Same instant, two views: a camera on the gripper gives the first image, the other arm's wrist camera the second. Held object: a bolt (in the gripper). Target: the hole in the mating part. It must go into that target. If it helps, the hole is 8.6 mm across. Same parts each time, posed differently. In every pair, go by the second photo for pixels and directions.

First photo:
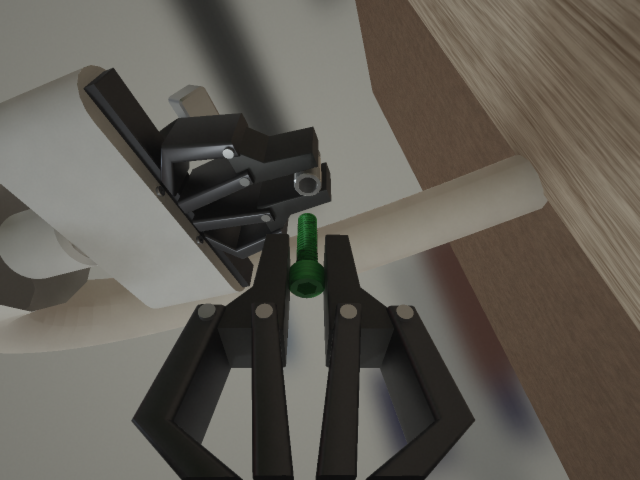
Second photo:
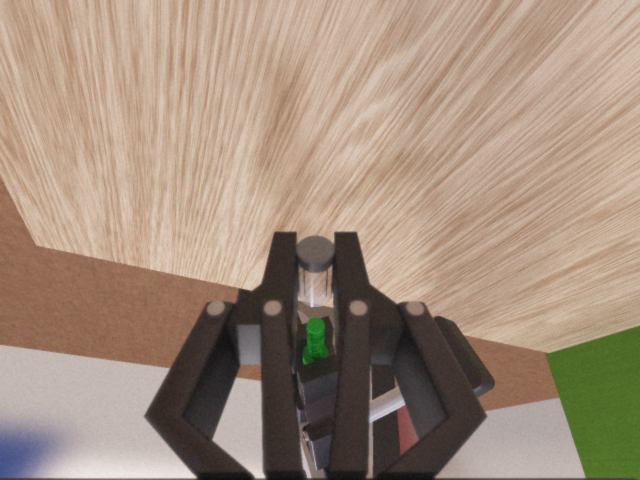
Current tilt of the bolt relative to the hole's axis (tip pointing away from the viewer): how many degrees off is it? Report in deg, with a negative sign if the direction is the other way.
0
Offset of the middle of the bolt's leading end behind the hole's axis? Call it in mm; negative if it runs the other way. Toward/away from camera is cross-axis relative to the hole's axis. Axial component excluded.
0.0
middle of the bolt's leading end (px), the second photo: (315, 324)
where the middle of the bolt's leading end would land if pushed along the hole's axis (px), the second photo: (315, 293)

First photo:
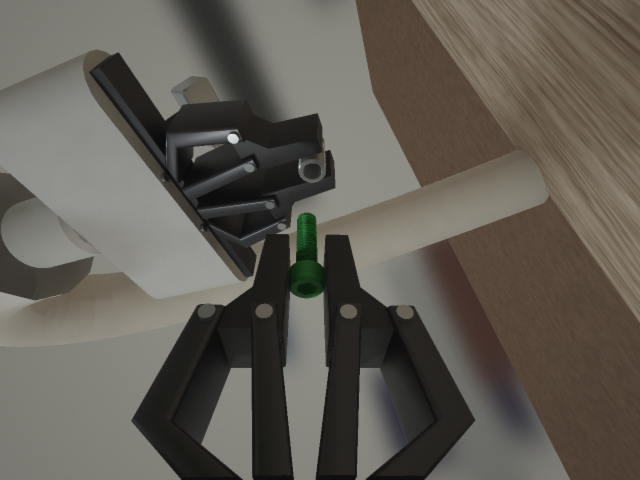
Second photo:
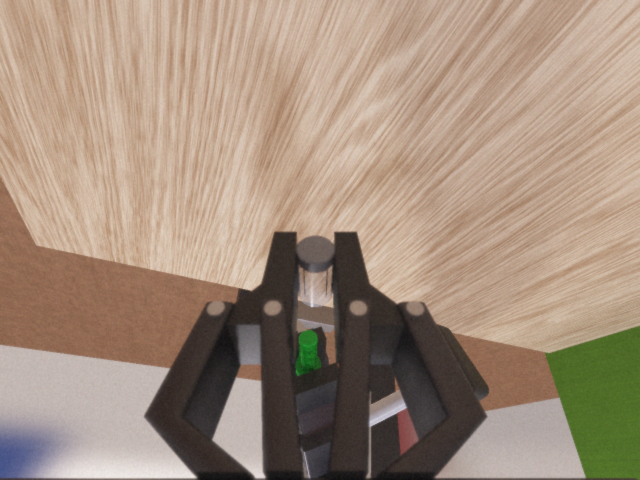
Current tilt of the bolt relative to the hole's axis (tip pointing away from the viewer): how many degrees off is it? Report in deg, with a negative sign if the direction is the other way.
0
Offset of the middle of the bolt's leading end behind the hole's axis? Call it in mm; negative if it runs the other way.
-3.5
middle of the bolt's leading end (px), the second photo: (308, 337)
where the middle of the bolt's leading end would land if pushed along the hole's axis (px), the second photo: (307, 301)

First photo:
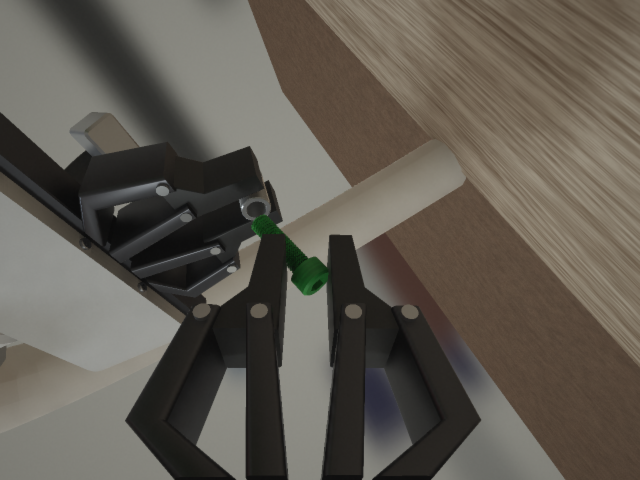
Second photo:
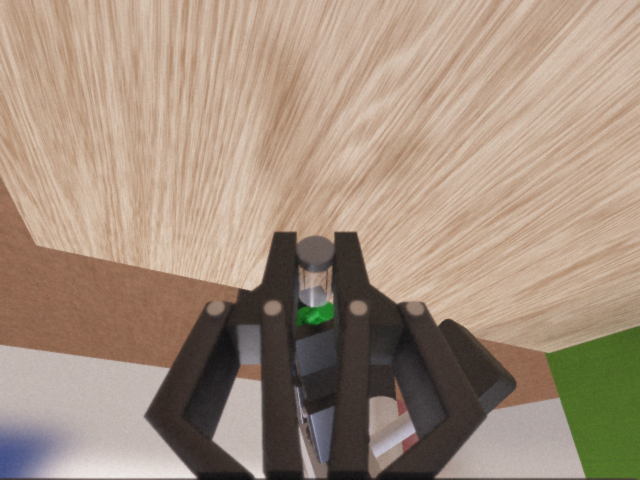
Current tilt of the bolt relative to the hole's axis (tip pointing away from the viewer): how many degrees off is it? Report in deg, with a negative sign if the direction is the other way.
-22
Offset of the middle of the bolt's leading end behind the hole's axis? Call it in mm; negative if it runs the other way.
1.3
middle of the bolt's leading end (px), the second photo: (326, 309)
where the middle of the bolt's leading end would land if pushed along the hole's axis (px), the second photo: (327, 290)
